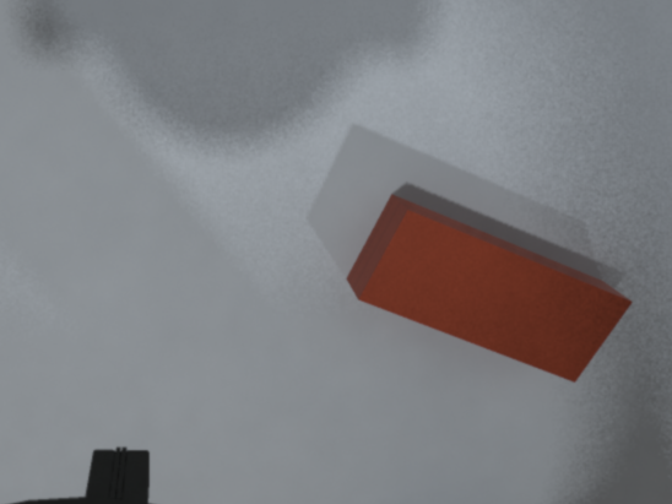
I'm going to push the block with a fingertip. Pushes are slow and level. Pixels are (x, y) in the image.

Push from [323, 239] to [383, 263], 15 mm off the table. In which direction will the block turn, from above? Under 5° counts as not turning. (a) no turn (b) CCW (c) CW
a
